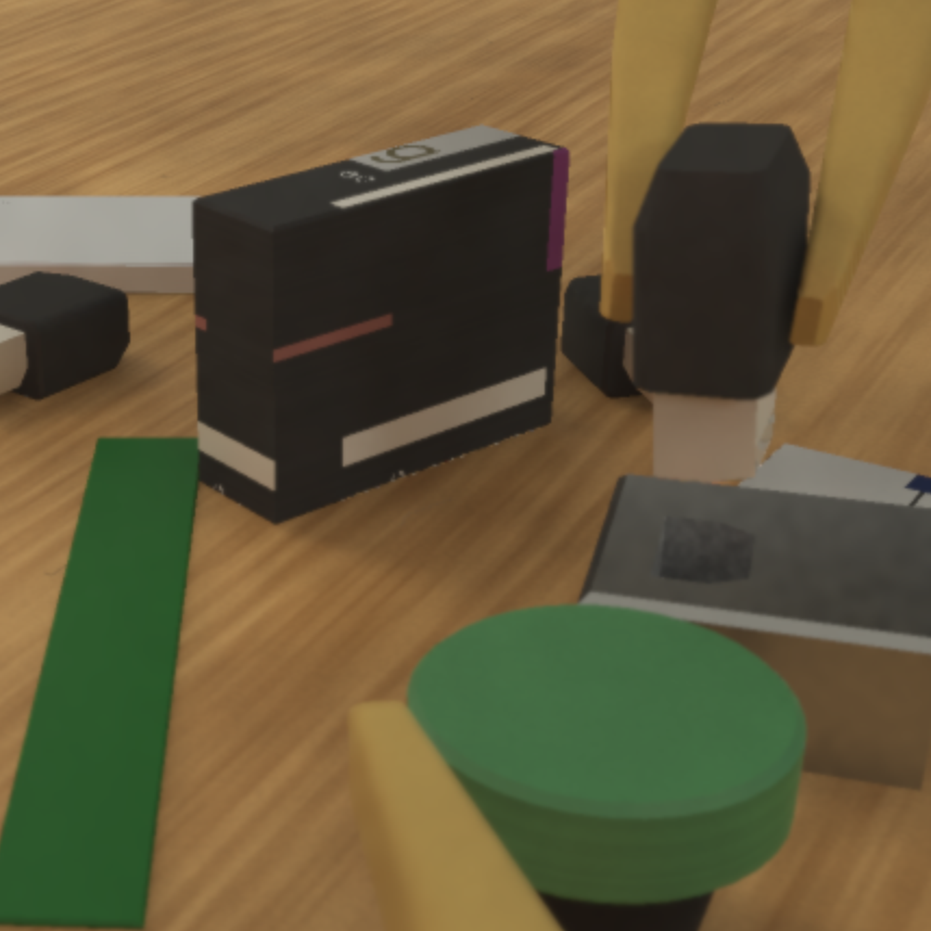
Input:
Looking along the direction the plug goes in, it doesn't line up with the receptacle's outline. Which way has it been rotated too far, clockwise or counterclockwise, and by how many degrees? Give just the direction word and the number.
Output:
clockwise 7
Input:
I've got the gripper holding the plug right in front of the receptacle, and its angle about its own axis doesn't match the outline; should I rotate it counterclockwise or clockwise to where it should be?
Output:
Rotate it 7° counterclockwise.
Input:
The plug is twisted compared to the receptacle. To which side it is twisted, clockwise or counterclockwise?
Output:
Clockwise
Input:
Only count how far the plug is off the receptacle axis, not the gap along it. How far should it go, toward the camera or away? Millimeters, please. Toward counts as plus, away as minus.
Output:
-2.2 mm
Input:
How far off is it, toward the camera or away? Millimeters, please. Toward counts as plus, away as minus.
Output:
+2.2 mm
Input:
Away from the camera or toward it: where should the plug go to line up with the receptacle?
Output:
Away from it
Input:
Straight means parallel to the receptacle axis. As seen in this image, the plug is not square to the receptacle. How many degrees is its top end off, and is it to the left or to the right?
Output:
4 degrees, to the left
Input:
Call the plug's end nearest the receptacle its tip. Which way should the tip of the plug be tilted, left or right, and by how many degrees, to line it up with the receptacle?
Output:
Left, 4 degrees
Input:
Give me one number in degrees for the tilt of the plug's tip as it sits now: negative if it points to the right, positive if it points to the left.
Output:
-4°
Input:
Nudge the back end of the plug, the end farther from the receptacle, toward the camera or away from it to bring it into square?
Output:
Away from it
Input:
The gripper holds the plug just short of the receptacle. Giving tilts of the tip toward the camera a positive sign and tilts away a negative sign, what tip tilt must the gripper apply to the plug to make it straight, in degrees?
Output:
+2°
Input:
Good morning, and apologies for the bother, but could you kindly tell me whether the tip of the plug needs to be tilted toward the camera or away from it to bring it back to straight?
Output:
Toward
